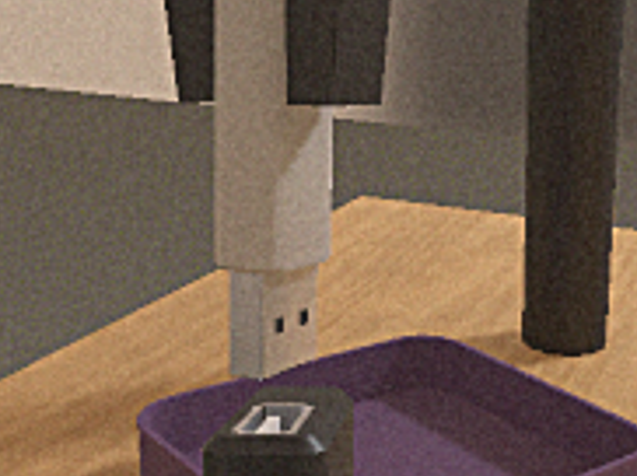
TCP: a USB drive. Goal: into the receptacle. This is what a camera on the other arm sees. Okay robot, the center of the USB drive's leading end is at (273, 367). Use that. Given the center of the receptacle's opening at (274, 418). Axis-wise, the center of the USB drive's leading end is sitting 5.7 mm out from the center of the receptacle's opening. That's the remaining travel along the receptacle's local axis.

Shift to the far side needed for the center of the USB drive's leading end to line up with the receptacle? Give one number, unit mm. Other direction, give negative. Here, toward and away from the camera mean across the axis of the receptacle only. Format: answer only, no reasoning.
-2

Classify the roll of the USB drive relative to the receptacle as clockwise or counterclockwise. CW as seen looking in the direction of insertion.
Clockwise

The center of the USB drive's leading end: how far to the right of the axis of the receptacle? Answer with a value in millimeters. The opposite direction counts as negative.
0

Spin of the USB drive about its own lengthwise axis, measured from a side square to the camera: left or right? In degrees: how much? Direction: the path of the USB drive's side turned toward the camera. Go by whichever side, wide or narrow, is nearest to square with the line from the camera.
31° left

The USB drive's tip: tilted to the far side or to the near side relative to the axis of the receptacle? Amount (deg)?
4° to the far side

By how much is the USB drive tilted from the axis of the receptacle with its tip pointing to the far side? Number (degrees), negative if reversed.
4

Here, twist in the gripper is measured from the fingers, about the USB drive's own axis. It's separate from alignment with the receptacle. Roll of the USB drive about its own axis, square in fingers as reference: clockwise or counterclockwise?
Counterclockwise

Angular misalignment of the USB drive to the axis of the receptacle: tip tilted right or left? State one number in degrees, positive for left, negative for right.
1
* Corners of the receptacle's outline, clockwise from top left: (262, 406), (306, 407), (288, 432), (239, 432)
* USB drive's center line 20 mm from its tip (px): (275, 192)
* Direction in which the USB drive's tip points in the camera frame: [-0.05, 0.98, 0.20]
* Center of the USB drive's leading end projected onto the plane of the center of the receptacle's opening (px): (274, 415)
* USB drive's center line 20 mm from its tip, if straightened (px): (272, 192)
